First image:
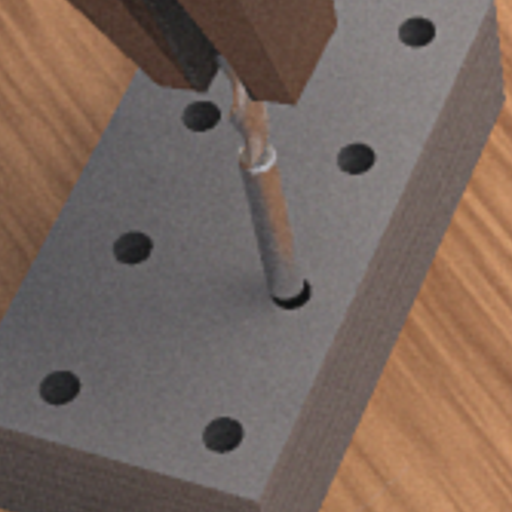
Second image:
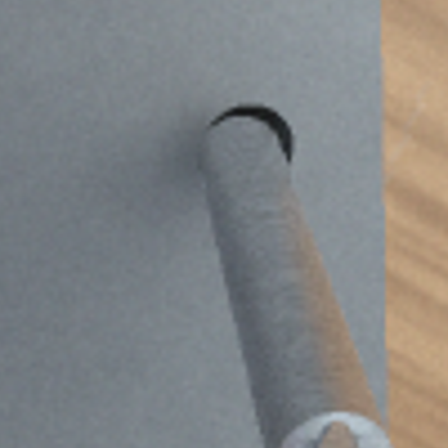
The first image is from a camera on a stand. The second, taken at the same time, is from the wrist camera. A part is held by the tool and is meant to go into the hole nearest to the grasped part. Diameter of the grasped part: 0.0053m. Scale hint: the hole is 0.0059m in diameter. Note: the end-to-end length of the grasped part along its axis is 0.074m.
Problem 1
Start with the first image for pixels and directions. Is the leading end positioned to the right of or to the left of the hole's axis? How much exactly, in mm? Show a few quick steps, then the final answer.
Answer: Leading end at (286, 285), hole at (291, 292)
Gap along the axis ≈ 1.2 mm
Pushed straight in, it lands at (287, 289)
Its miss has a component of 3.6 px to the left
Scale that way ≈ 6.93 px/mm
Offset = 3.6 / 6.93 = 0.5 mm
Answer: Left, 0.5 mm
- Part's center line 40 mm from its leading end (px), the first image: (250, 126)
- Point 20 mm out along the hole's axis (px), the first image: (274, 216)
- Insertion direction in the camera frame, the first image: [-0.03, 0.54, 0.84]
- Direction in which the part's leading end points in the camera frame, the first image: [-0.03, 0.54, 0.84]
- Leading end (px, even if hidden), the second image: (238, 153)
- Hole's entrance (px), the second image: (248, 148)
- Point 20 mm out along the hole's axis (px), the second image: (298, 306)
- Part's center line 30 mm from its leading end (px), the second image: (322, 431)
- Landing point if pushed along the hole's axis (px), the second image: (235, 145)
